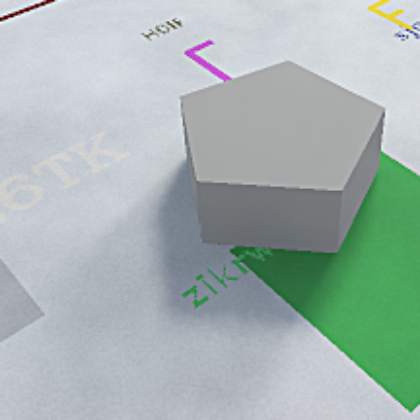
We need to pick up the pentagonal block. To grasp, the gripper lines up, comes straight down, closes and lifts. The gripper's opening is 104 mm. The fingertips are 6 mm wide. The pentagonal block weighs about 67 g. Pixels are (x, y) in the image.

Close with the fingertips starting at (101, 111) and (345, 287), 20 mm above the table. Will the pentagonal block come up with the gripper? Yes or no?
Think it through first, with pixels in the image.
Way in: clear.
The fingers overlap it by 6 mm from their tips.
They meet a corner or a slope.
That's too steep for friction to hold.
Answer: No
